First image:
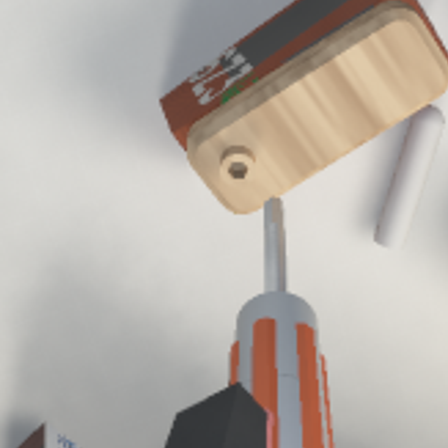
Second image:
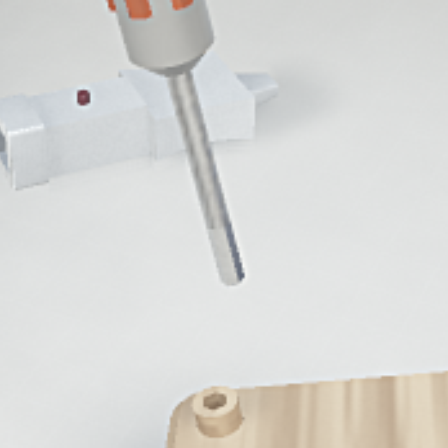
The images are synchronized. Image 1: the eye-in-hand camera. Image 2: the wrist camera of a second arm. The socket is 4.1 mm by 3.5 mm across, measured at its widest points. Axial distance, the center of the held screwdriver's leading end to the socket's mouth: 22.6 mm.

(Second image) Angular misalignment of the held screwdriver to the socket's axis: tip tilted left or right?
right
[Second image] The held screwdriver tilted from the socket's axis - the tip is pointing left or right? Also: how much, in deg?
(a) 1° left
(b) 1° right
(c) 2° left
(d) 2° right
d
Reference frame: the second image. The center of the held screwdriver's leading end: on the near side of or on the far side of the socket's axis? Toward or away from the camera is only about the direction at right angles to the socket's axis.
near side
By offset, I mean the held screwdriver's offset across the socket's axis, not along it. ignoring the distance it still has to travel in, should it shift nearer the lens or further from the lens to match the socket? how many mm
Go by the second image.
further from the lens, 1.8 mm
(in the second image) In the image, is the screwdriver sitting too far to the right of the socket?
Yes
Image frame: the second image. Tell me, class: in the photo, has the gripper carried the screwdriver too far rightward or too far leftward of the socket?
It has carried it too far rightward.
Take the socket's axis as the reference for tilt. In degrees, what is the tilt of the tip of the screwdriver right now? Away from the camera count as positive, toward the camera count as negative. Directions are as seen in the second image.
-2°
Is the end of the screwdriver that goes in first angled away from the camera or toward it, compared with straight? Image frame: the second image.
toward
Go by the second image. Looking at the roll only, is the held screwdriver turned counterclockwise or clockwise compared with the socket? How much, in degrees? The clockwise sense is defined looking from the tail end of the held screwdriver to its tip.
Hard to tell from this view: probably between 33° clockwise and 4° counterclockwise. I'd look again from closer, or from another side.
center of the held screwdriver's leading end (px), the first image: (274, 204)
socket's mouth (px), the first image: (238, 170)
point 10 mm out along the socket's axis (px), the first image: (238, 193)
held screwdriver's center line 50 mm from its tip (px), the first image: (278, 380)
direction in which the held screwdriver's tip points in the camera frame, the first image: [-0.10, -0.49, 0.87]
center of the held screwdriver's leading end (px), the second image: (233, 280)
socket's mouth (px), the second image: (214, 401)
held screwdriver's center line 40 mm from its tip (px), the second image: (166, 28)
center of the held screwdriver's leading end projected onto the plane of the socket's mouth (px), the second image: (260, 398)
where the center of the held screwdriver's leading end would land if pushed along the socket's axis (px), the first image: (268, 152)
